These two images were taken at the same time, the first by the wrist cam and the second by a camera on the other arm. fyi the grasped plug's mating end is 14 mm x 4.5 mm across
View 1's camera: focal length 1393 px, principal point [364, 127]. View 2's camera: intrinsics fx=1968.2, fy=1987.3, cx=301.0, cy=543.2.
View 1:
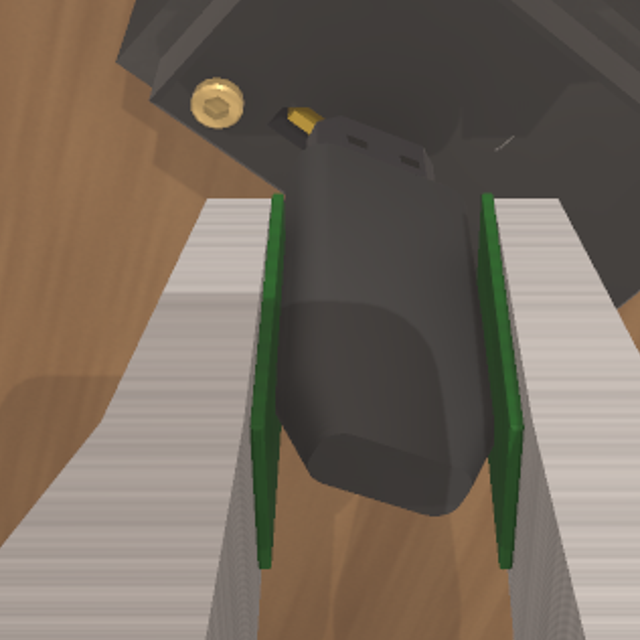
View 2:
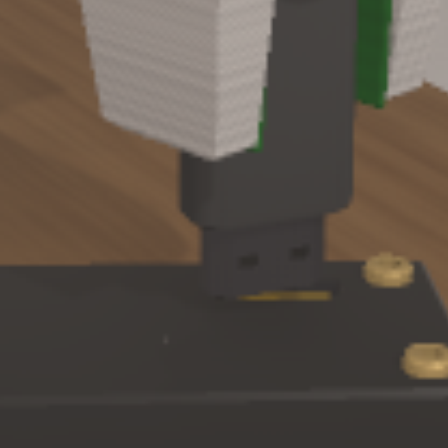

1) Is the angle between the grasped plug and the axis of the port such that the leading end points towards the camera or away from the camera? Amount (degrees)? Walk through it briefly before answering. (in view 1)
Leading end at [373, 145]
30 mm back along its center line: [382, 329]
If it were straight, that would be at [371, 325]
The difference has a component of 4.5 px away from the camera
At about 8.45 px/mm, that's 4.5 / 8.45 = 0.5 mm
Its tail end leans asin(0.5 / 30) = 1° that way, so its leading end points towards the camera
So: 1° towards

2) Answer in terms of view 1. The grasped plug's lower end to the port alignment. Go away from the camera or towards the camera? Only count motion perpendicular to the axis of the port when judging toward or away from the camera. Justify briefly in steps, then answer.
View 1: leading end at [373, 145], port at [330, 146]
View 2: leading end at [265, 285], port at [281, 290]
Let g be the gap along the axis, d the offset away from view 1's camera, and s the offset to the right in view 1
s ≈ 4.8 mm
In view 1 it looks -0.4 mm out along the axis: 0.55 g + 0.84 d - 0.02 s = -0.4
In view 2 it looks 0.5 mm out along the axis: 0.92 g + 0.27 d - 0.29 s = 0.5
Solving: g = 2.7 mm, d = -2.1 mm
So: away

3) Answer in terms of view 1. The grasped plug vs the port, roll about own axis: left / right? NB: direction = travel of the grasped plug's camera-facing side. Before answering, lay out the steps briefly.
Across its leading end, its midline runs from [315, 123] to [430, 167]
Matched to the port, that would run from [324, 111] to [421, 178]
So it's rolled about 15° left
So: left
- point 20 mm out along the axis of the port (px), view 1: [323, 256]
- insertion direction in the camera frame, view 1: [0.01, -0.53, 0.85]
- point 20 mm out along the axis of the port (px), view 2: [289, 120]
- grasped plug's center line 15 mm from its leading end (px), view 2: [266, 156]
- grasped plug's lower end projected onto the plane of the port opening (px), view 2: [265, 307]
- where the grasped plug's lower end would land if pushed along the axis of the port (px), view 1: [373, 132]

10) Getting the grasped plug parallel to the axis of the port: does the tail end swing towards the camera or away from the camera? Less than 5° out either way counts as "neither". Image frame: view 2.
neither

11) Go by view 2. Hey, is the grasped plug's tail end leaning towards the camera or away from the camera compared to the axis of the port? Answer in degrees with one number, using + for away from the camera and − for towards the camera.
-1
